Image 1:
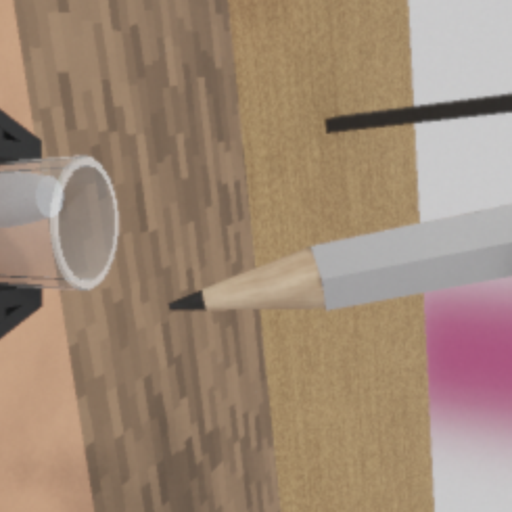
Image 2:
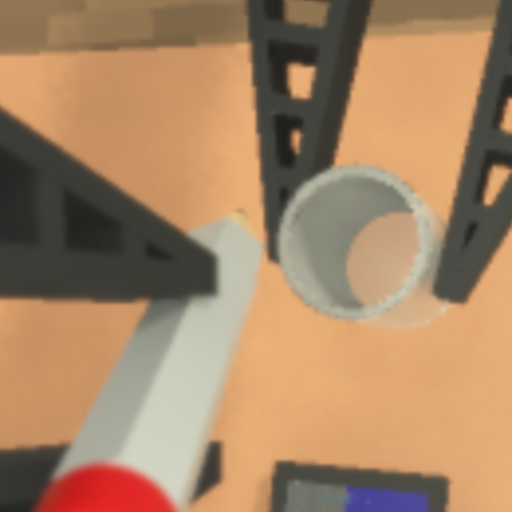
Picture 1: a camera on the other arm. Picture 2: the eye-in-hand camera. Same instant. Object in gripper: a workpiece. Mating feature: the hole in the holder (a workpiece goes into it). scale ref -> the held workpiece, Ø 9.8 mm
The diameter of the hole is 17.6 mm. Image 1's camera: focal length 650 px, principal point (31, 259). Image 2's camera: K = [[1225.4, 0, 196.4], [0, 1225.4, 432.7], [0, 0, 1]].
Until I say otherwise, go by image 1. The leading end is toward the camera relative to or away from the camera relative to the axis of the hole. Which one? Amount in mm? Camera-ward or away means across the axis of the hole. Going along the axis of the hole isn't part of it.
away, 1 mm

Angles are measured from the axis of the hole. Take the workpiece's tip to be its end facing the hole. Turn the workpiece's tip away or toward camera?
away

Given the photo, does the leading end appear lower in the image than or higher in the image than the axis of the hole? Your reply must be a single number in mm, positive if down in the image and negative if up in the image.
12

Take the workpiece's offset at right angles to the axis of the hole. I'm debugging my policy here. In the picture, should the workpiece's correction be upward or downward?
Upward

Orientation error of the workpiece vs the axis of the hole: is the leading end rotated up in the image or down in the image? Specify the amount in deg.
down, 14°

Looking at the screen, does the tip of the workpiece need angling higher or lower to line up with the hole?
Higher
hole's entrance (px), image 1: (88, 223)
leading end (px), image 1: (169, 306)
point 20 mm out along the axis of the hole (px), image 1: (218, 222)
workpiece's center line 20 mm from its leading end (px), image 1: (318, 277)
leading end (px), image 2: (241, 213)
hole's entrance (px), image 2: (352, 242)
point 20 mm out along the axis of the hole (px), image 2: (320, 226)
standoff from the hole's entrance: 13 mm
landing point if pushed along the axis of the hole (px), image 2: (267, 224)
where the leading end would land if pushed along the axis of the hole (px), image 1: (88, 301)

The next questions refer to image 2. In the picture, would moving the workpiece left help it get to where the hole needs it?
No
